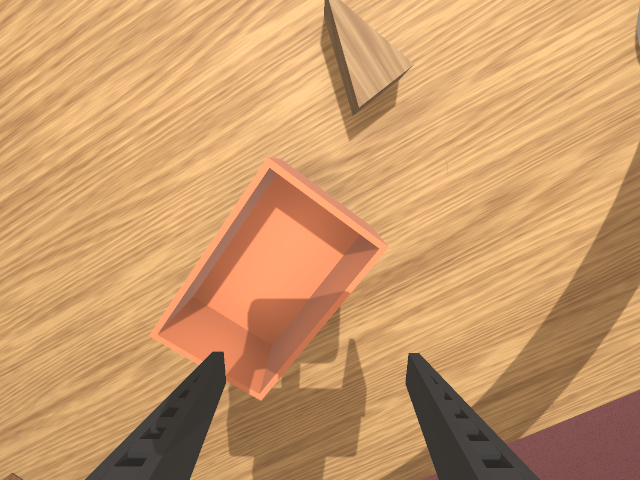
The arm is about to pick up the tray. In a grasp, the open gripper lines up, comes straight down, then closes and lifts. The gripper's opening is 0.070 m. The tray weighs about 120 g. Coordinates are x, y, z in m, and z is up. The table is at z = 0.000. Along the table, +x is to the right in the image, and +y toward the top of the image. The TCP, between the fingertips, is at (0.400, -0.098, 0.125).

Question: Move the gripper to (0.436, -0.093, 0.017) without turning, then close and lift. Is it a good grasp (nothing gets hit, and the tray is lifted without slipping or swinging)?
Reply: Yes

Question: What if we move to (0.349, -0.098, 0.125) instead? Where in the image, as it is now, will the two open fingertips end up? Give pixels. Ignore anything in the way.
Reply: (91, 367) and (274, 368)

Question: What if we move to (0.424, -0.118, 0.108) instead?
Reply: (293, 378) and (446, 380)

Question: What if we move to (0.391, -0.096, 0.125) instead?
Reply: (200, 362) and (383, 364)

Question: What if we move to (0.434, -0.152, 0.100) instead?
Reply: (316, 422) and (451, 422)

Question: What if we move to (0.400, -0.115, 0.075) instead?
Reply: (255, 332) and (378, 333)

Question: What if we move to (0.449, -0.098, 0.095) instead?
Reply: (346, 325) and (491, 326)

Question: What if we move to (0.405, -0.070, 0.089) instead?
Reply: (255, 265) and (401, 267)
